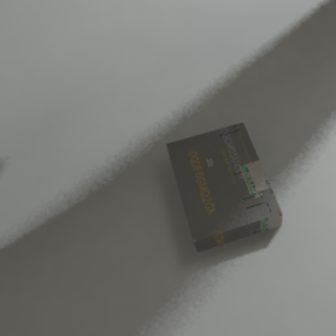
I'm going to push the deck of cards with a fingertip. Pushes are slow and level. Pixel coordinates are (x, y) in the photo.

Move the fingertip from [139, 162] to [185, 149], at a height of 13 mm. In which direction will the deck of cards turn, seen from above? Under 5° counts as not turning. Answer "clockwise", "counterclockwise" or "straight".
clockwise
